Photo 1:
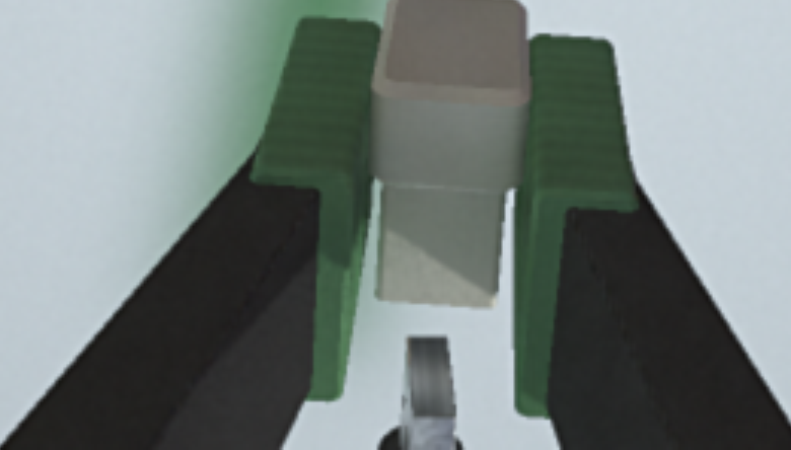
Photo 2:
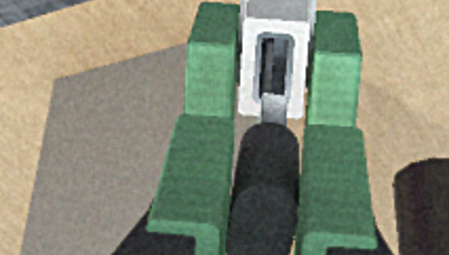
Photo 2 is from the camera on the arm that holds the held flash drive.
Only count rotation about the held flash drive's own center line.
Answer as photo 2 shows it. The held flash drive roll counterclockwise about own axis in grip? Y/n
no
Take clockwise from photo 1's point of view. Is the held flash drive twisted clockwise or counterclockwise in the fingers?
counterclockwise
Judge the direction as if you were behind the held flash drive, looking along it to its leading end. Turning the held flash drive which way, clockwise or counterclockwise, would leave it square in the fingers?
counterclockwise
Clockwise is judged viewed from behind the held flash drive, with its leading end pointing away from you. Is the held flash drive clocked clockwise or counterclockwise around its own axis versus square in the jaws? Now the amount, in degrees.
clockwise, 7°
